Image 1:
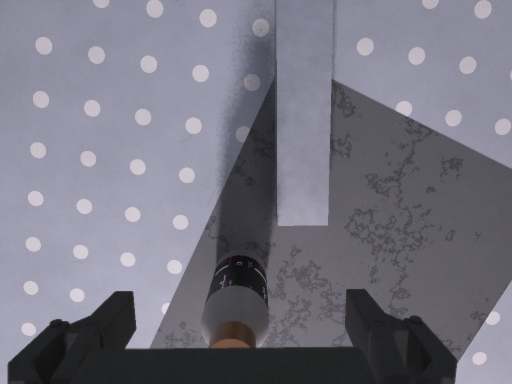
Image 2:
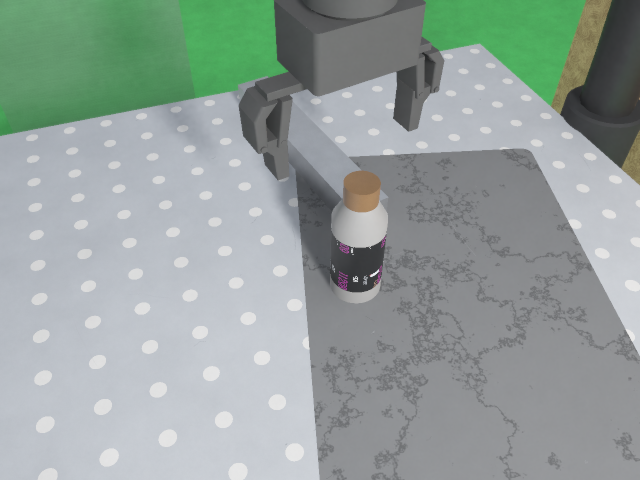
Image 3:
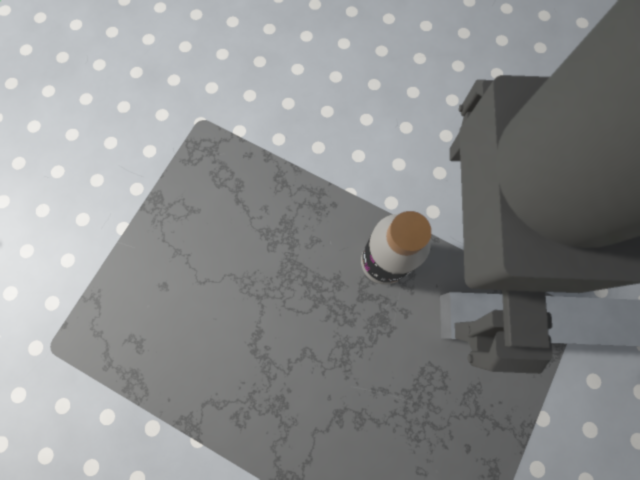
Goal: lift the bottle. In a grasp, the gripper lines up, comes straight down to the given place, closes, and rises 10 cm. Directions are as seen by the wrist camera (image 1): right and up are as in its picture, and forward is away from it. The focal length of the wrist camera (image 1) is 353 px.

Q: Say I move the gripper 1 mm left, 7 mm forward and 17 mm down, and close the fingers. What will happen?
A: The fingers miss it, and close on air.
